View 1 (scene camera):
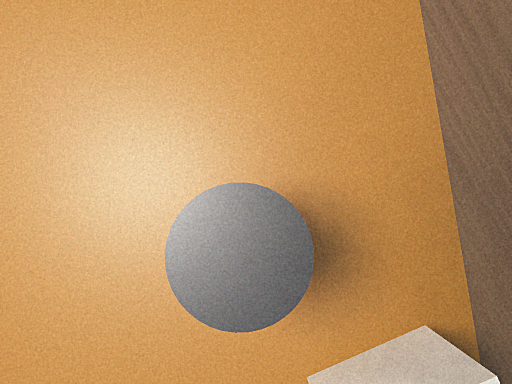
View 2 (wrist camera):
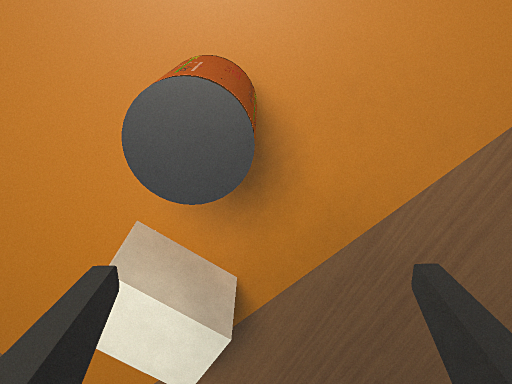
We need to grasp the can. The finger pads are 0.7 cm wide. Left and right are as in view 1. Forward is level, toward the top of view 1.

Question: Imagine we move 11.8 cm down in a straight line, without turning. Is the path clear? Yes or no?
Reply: Yes
